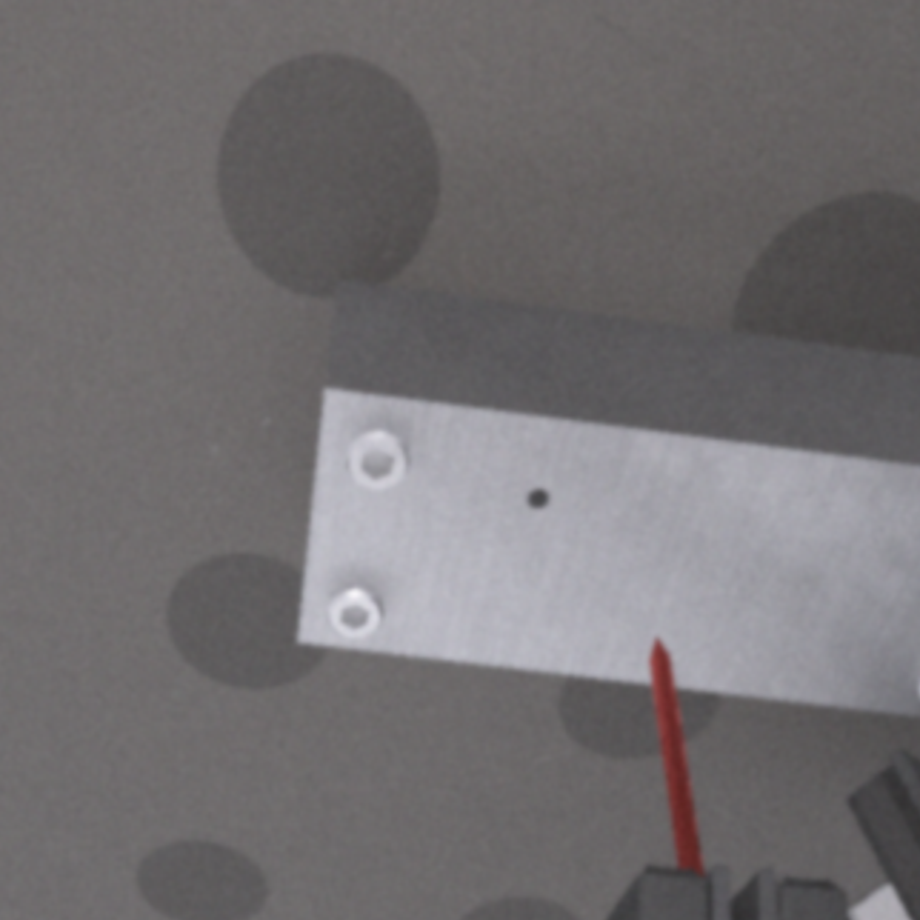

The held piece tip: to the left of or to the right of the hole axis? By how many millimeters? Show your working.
Leading end at (656, 638), hole at (538, 498)
Gap along the axis ≈ 21.3 mm
Pushed straight in, it lands at (635, 491)
Its miss has a component of 97.6 px to the right
Scale that way ≈ 10.91 px/mm
Offset = 97.6 / 10.91 = 8.9 mm
=> 8.9 mm right
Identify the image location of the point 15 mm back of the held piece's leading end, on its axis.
(675, 763)
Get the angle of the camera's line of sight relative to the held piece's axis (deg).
40
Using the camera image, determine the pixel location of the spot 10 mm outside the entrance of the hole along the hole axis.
(542, 563)
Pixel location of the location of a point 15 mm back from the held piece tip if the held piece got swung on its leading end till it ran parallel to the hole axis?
(675, 763)
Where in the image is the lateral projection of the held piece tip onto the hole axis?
(548, 644)
